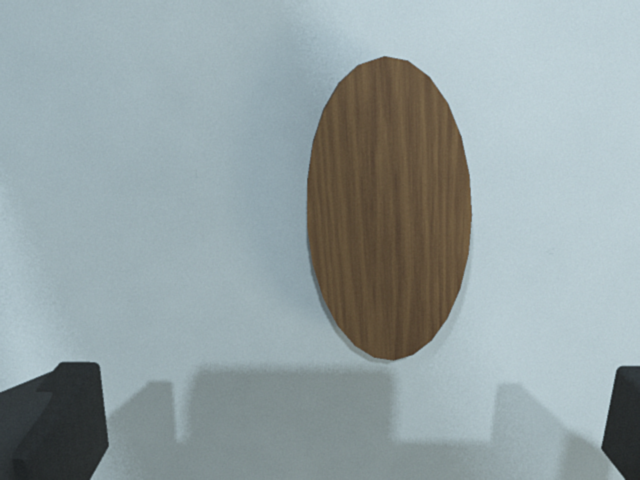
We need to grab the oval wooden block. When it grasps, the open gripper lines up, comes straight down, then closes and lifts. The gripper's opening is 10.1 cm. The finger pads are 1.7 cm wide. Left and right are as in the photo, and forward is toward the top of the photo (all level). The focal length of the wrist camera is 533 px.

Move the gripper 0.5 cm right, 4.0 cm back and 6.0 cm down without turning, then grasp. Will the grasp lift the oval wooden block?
No.
